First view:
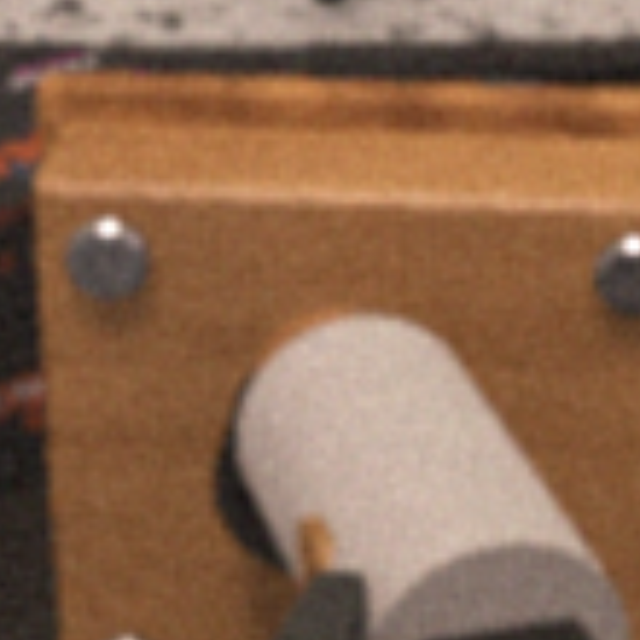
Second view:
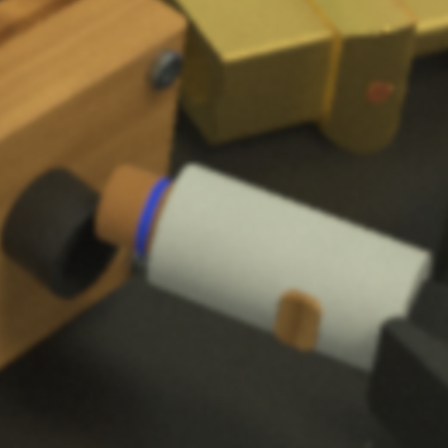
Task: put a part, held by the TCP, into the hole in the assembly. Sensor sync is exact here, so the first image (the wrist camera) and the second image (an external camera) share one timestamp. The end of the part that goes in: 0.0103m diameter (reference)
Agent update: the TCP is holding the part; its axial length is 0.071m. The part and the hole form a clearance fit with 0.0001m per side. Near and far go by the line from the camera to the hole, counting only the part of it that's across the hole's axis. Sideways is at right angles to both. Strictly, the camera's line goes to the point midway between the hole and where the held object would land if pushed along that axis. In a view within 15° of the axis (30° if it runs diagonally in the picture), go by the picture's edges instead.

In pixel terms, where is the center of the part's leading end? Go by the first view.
[323, 371]

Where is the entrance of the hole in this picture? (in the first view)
[313, 489]

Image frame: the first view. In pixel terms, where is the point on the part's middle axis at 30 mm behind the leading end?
[444, 577]

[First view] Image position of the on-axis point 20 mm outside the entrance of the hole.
[283, 631]

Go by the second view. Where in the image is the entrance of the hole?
[89, 252]

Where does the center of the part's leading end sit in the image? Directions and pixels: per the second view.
[110, 199]

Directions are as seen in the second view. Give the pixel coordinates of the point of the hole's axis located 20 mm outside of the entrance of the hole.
[201, 339]

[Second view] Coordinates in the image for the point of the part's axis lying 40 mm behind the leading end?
[404, 314]

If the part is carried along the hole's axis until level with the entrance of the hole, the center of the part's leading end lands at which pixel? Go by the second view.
[100, 192]

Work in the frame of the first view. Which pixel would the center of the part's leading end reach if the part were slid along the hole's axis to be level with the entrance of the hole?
[325, 360]

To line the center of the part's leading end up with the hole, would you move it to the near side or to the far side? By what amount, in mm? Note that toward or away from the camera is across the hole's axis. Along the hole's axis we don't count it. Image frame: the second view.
far side, 7.5 mm

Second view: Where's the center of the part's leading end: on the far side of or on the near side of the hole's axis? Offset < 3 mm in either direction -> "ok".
near side

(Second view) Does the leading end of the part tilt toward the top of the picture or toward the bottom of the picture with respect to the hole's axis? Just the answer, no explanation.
down

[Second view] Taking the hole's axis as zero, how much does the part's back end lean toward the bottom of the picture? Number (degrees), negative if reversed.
-15

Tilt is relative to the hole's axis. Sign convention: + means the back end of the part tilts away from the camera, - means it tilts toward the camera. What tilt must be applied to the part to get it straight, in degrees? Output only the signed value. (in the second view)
-13

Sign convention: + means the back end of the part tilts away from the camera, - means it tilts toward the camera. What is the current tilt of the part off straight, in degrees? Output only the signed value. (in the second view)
+13
